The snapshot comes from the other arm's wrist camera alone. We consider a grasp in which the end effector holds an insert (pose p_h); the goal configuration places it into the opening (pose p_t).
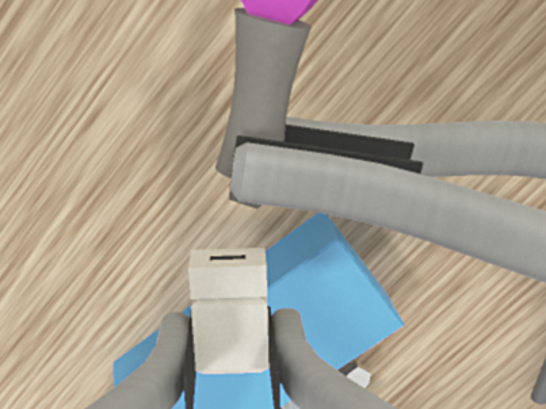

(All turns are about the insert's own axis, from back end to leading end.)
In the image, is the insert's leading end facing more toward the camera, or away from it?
Away
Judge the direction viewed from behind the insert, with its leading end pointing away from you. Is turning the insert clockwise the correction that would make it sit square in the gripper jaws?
No
